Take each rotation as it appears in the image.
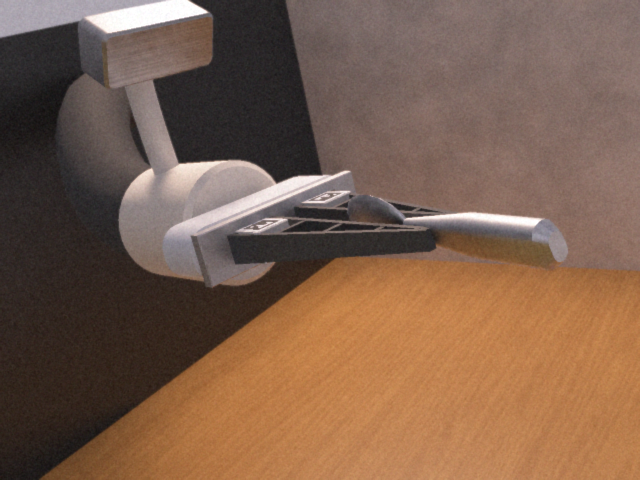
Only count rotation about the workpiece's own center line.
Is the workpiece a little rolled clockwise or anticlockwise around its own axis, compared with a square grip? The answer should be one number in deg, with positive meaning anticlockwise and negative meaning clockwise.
15

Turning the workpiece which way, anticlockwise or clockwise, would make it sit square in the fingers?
Clockwise
